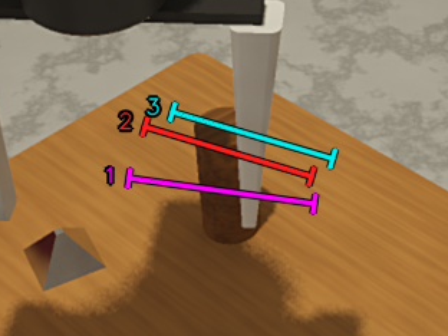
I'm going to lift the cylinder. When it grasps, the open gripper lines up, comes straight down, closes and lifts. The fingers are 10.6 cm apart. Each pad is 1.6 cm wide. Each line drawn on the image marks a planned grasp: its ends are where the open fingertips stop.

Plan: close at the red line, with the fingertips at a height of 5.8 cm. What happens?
It's held firmly, and lifts cleanly.
